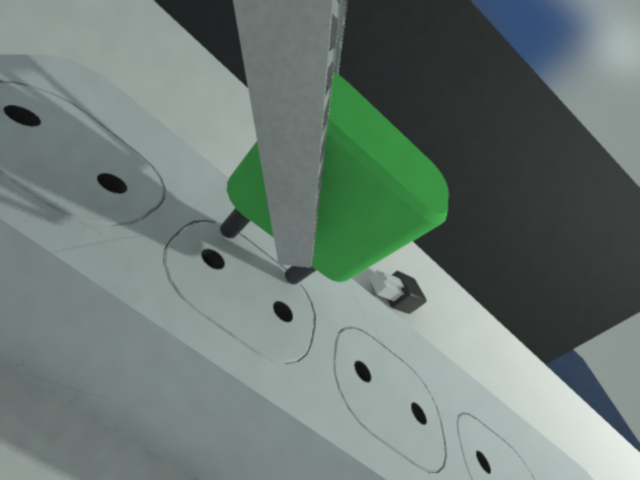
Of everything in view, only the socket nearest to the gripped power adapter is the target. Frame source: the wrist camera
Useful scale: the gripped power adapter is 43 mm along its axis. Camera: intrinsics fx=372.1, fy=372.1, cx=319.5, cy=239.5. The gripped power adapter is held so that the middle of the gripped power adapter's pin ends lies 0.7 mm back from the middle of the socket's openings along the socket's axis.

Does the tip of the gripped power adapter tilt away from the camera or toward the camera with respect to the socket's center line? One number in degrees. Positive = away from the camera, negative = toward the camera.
+18
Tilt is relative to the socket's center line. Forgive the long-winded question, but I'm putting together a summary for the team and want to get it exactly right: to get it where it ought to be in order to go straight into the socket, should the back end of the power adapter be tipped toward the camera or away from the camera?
Away
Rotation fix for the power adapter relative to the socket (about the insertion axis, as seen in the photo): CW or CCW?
CW
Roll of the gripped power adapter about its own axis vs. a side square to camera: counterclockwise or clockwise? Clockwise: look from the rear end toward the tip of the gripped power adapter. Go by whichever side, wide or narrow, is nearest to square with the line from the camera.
Counterclockwise
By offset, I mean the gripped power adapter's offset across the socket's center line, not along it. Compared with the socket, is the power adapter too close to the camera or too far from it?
Too far
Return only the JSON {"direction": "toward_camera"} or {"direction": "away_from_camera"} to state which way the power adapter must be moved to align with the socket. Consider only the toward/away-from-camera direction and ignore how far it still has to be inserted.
{"direction": "toward_camera"}
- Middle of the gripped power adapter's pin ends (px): (260, 254)
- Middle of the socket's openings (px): (249, 285)
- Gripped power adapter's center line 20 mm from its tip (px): (307, 213)
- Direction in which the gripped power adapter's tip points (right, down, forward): [-0.59, 0.46, 0.67]
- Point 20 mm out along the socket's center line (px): (308, 225)
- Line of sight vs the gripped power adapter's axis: 40 deg
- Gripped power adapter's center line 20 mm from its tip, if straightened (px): (313, 198)
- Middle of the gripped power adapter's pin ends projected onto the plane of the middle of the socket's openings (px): (258, 256)
